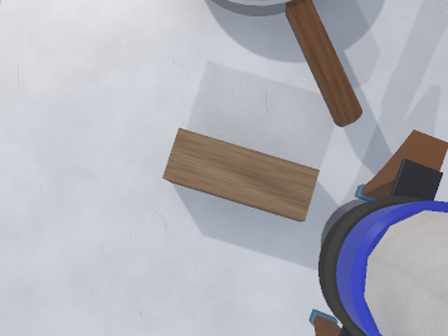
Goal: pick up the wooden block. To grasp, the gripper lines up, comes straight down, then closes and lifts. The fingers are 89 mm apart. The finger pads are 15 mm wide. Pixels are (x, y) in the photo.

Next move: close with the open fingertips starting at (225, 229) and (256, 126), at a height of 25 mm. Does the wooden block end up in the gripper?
Yes.
